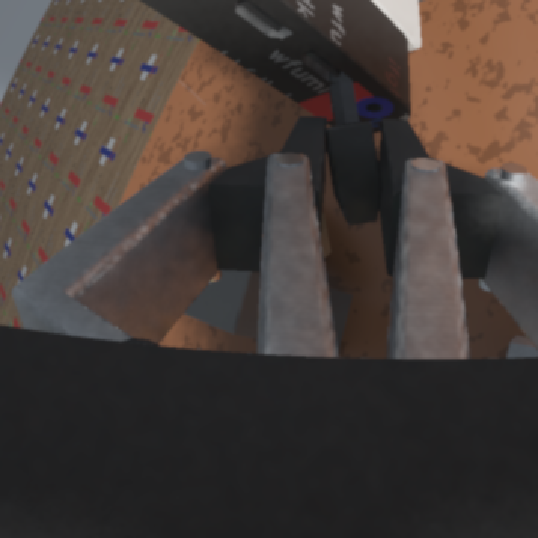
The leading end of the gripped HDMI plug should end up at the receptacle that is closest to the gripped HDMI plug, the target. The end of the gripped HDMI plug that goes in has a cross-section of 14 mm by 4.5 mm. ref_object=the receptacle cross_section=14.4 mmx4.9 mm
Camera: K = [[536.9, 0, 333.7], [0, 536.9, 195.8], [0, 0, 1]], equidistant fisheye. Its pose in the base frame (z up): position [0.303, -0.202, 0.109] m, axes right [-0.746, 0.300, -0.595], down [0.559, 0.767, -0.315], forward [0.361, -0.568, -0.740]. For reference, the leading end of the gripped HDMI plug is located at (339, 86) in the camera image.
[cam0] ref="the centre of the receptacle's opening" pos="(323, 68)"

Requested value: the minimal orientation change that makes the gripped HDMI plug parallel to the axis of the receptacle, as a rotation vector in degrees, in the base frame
[24, -11, 5]

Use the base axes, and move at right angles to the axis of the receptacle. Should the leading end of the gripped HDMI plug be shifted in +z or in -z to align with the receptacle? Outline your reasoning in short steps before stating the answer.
Move right ≈ -3.6 mm, along [-0.72, 0.32, -0.62]
Move away from the camera ≈ 4.3 mm, along [0.56, -0.26, -0.79]
z: -3.6 × -0.62 + 4.3 × -0.79 = -1.2 mm
Final answer: -z

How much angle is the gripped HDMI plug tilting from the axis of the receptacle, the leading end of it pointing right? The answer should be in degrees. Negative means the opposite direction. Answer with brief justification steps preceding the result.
Leading end at (339, 86)
20 mm back along its center line: (354, 178)
If it were straight, that would be at (336, 171)
The difference has a component of 19.8 px right
At about 4.86 px/mm, that's 19.8 / 4.86 = 4.1 mm
Its back end leans asin(4.1 / 20) = 12° that way, so its leading end points left
Final answer: -12

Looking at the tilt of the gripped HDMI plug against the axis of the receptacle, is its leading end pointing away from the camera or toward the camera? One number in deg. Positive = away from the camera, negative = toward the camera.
-24

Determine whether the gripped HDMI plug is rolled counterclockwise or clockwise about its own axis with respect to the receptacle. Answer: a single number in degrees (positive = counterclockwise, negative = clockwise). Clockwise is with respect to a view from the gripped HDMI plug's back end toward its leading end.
-37

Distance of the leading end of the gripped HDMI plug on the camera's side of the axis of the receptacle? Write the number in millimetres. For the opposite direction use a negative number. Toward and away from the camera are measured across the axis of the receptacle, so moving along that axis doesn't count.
+4.3

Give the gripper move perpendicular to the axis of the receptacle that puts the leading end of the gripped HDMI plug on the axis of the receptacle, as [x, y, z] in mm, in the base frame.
[5.0, -2.3, -1.2]

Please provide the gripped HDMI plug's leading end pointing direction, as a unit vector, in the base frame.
[-0.45, -0.78, 0.44]

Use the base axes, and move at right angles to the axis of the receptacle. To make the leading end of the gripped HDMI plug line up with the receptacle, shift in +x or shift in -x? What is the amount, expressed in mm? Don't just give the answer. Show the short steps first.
Move right ≈ -3.6 mm, along [-0.72, 0.32, -0.62]
Move away from the camera ≈ 4.3 mm, along [0.56, -0.26, -0.79]
x: -3.6 × -0.72 + 4.3 × 0.56 = 5.0 mm
Final answer: +x, 5.0 mm

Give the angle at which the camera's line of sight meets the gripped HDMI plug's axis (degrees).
81 degrees

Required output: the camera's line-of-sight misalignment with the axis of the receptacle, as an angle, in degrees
55 degrees

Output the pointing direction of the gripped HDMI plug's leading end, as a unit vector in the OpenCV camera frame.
[-0.16, -0.99, -0.04]

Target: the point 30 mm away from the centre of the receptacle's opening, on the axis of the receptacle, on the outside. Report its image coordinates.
(317, 189)

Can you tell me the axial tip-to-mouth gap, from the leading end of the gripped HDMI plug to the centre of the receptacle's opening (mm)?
7.7 mm

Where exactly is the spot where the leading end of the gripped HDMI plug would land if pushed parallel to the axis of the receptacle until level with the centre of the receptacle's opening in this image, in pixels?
(340, 57)

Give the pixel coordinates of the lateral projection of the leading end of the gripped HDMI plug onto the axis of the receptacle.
(322, 96)
